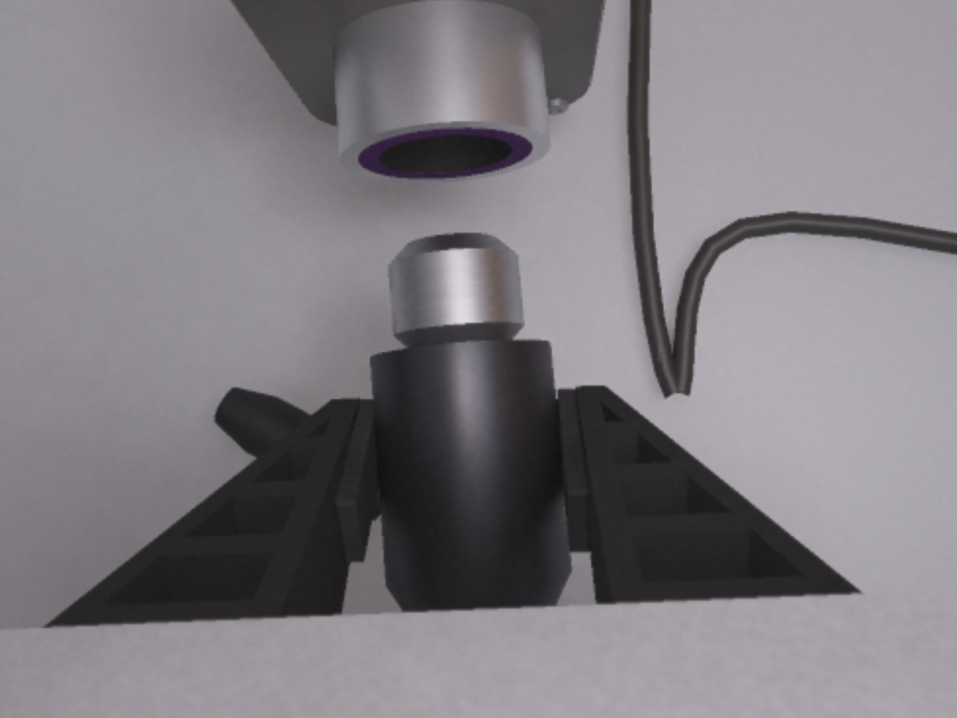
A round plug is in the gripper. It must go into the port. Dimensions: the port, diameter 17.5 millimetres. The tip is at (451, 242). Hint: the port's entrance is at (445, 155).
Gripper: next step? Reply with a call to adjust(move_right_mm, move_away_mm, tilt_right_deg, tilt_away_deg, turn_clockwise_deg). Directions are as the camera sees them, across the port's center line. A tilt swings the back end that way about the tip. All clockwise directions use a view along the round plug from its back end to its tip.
adjust(0.1, 0.0, 0, 0, 0)
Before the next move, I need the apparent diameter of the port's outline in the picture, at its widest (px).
134 px
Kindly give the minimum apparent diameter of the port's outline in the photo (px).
38 px
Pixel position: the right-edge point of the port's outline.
(512, 150)
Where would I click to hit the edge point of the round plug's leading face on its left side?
(406, 246)
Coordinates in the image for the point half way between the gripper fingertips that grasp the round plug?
(469, 420)
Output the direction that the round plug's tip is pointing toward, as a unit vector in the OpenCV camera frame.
[-0.08, -0.99, 0.13]
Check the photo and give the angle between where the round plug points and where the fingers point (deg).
58°
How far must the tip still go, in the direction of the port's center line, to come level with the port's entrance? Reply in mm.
11.6 mm
